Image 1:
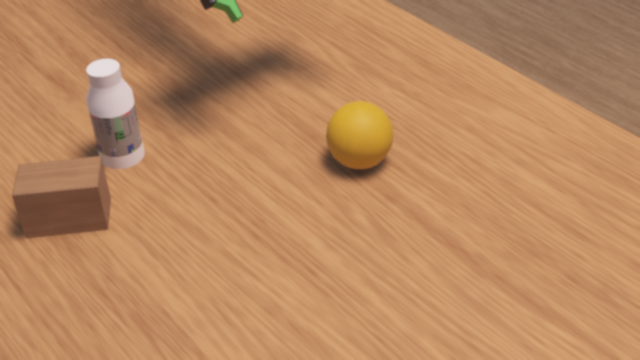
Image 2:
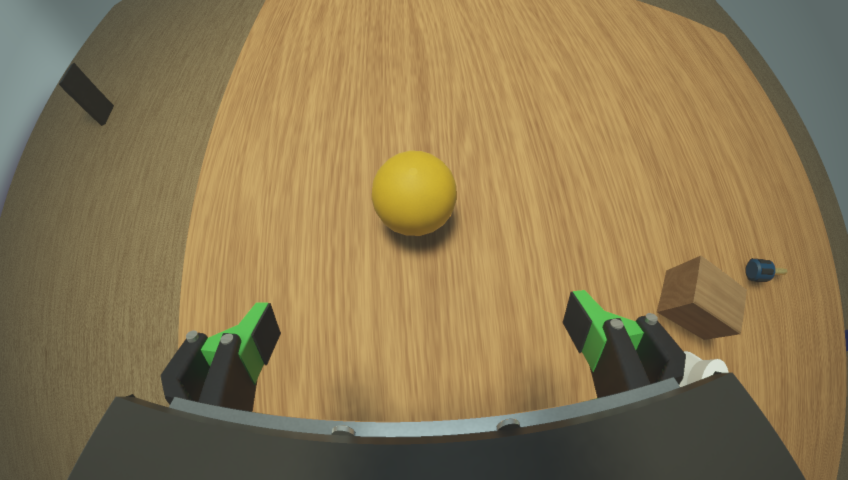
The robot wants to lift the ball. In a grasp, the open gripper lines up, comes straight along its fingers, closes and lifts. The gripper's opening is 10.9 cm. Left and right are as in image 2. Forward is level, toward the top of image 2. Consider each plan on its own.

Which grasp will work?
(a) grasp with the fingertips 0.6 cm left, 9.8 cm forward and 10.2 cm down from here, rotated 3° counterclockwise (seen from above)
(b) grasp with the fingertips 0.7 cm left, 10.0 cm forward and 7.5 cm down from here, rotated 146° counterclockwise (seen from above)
(a)

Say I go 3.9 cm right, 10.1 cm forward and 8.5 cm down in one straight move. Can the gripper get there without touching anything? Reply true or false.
false

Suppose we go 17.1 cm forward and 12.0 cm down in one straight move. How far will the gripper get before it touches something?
About 17.3 cm
